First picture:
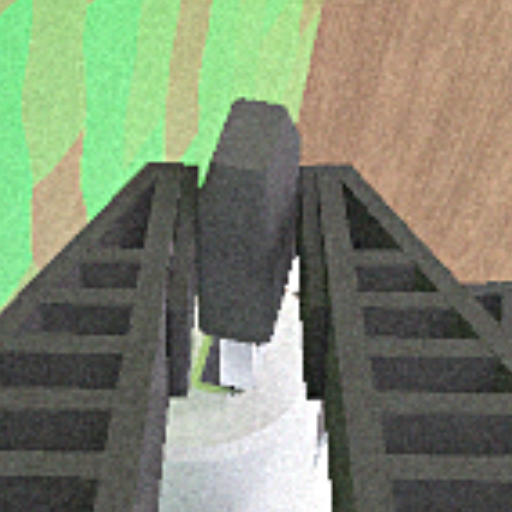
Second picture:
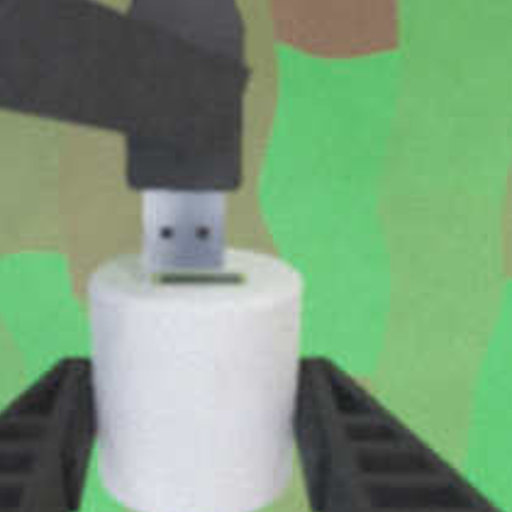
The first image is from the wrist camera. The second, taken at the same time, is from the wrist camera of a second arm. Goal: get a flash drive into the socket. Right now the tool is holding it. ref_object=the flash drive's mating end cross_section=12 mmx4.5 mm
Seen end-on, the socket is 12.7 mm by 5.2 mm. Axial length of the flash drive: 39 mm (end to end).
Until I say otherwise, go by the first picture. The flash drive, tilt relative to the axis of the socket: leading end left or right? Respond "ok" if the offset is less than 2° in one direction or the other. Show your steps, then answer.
Leading end at (247, 352)
30 mm back along its center line: (249, 191)
If it were straight, that would be at (249, 191)
The difference has a component of 0.0 px right
At about 8.67 px/mm, that's 0.0 / 8.67 = 0.0 mm
Its tail end leans asin(0.0 / 30) = 0° that way
So: ok
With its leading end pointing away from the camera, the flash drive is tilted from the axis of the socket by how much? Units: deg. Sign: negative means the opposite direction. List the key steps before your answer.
If it were straight, the flash drive would be seen about 38° from end-on
It's seen about 38° from end-on
Its tail end leans 38 - 38 = 0°
So: 0
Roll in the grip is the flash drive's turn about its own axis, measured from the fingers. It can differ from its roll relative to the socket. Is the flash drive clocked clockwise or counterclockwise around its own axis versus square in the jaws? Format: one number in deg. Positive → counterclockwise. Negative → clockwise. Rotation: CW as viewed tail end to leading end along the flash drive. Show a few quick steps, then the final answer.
Across its leading end, its midline runs from (230, 349) to (263, 355)
Square in the fingers, that would run from (230, 352) to (264, 352)
So it's rolled about 13° clockwise
So: -13
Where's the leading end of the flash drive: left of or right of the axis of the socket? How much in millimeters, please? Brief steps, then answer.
Leading end at (247, 352), socket at (228, 348)
Gap along the axis ≈ 2.9 mm
Pushed straight in, it lands at (247, 365)
Its miss has a component of 18.6 px right
Scale that way ≈ 7.39 px/mm
Offset = 18.6 / 7.39 = 2.5 mm
So: 2.5 mm right
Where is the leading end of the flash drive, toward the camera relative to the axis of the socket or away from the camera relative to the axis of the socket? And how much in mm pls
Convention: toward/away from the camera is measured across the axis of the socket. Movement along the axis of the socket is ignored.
2.8 mm toward
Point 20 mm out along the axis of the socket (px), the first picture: (228, 249)
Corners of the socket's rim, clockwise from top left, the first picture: (220, 310), (256, 316), (236, 389), (198, 382)
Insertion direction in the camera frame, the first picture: [-0.02, 0.73, 0.69]
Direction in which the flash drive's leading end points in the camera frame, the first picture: [-0.02, 0.73, 0.69]
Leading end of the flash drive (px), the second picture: (185, 266)
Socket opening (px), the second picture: (199, 279)
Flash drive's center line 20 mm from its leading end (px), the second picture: (184, 129)
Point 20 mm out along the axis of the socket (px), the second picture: (199, 147)
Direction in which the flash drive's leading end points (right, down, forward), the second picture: [0.00, 0.91, 0.42]
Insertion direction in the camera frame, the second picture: [0.00, 0.91, 0.42]
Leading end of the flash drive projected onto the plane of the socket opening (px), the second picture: (185, 285)
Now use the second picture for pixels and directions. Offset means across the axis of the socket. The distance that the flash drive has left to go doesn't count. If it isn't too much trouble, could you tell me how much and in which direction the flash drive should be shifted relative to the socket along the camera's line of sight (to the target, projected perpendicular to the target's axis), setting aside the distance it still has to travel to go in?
3.1 mm away from the camera
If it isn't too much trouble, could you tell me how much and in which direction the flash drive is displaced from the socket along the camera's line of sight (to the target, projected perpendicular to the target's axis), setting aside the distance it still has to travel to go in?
3.1 mm toward the camera
